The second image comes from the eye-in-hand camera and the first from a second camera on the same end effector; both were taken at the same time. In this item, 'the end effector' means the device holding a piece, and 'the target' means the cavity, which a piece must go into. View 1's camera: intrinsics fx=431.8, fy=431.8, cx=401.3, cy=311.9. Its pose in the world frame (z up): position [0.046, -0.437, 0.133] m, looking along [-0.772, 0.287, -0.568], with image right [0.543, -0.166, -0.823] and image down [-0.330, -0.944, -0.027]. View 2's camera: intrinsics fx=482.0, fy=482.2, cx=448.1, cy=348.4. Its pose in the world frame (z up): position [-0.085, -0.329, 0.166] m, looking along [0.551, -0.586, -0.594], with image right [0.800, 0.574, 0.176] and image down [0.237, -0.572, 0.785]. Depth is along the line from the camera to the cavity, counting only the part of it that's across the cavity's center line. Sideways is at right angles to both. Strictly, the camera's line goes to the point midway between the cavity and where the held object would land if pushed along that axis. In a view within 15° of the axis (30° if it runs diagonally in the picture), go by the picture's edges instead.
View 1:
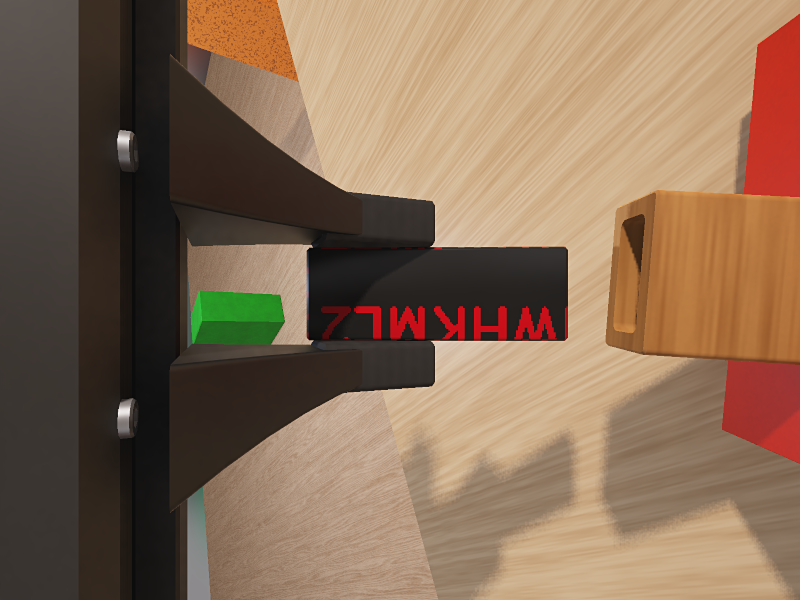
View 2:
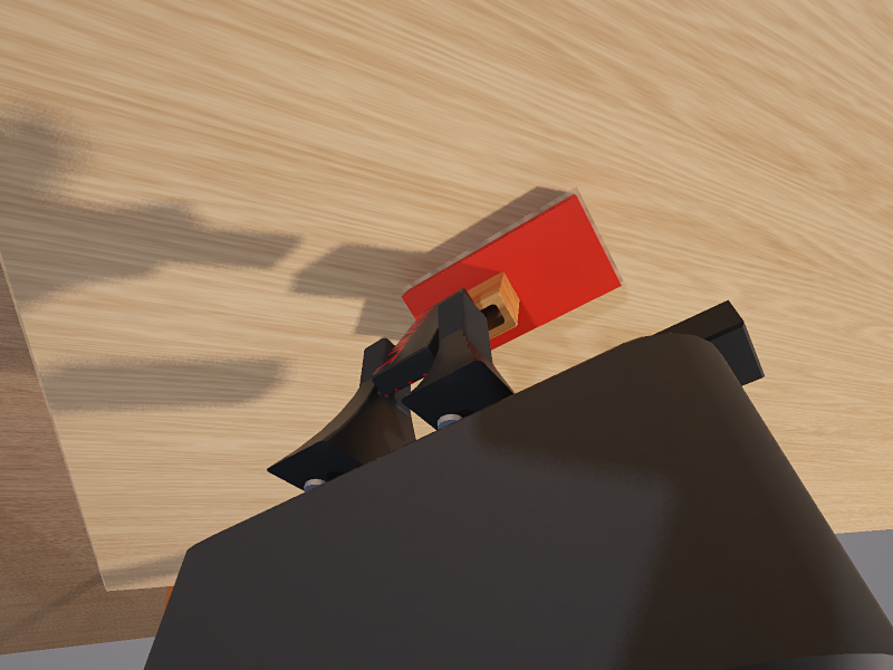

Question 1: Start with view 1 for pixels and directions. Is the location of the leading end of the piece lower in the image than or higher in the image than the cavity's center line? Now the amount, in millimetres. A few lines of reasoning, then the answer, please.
Tip at (562, 294), cavity at (628, 274)
Gap along the axis ≈ 6.7 mm
Pushed straight in, it lands at (598, 296)
Its miss has a component of 23.3 px toward the bottom of the picture
Scale that way ≈ 5.61 px/mm
Offset = 23.3 / 5.61 = 4.2 mm
Answer: 4.2 mm lower
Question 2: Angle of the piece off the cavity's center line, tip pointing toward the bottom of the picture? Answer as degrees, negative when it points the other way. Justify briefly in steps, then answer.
Tip at (562, 294)
30 mm back along its center line: (407, 294)
If it were straight, that would be at (407, 284)
The difference has a component of 9.6 px toward the bottom of the picture
At about 5.13 px/mm, that's 9.6 / 5.13 = 1.9 mm
Its back end leans asin(1.9 / 30) = 4° that way, so its tip points toward the top of the picture
Answer: -4
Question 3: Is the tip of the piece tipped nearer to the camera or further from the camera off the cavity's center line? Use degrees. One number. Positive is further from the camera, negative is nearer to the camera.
0
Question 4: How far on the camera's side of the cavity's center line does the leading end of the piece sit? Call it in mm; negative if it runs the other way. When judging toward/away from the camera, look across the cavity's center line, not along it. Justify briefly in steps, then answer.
View 1: tip at (562, 294), cavity at (628, 274)
View 2: tip at (447, 308), cavity at (476, 325)
Let g be the gap along the axis, d the offset away from view 1's camera, and s the offset downward in view 1
s ≈ 4.2 mm
In view 1 it looks 10.7 mm out along the axis: 0.9 g + 0.43 d - 0.01 s = 10.7
In view 2 it looks -2.3 mm out along the axis: 0.34 g - 0.67 d + 0.66 s = -2.3
Solving: g = 6.7 mm, d = 11.0 mm
Answer: -11.0
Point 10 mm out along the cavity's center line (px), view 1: (567, 271)
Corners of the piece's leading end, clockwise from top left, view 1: (558, 253), (567, 248), (567, 338), (558, 336)
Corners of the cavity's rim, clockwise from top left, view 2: (447, 327), (494, 302), (506, 322), (458, 346)
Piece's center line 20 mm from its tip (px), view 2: (433, 329)
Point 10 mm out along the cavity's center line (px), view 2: (473, 334)
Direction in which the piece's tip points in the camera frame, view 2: [0.21, -0.40, 0.89]
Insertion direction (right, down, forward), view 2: [0.16, -0.37, 0.92]
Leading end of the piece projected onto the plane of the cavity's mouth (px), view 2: (451, 302)
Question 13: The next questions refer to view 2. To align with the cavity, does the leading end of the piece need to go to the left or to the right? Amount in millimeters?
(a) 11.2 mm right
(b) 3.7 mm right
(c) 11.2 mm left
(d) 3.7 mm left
a
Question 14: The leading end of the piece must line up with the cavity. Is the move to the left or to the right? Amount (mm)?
11.2 mm right
